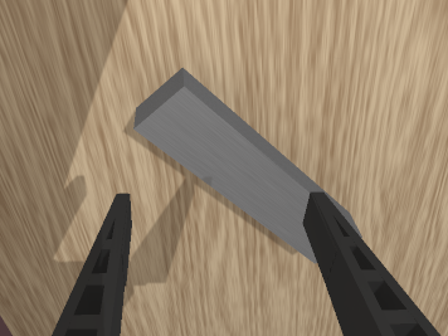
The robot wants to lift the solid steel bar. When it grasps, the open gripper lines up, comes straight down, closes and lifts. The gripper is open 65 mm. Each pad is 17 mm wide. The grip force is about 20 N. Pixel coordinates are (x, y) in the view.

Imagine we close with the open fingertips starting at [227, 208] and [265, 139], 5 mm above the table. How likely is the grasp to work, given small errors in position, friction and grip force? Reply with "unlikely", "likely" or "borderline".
unlikely
